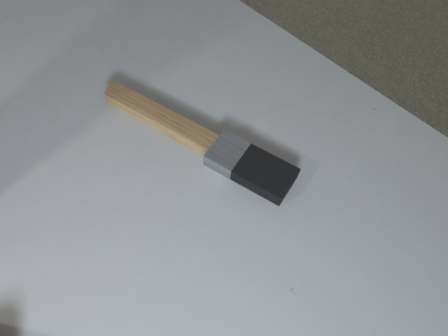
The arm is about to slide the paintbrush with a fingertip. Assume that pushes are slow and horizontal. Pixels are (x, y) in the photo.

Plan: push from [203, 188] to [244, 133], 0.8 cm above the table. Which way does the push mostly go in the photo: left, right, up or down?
up

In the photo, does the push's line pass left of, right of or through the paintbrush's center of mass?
Right of it

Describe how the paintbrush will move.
It slides, and turns counterclockwise by about 25° (seen from above).
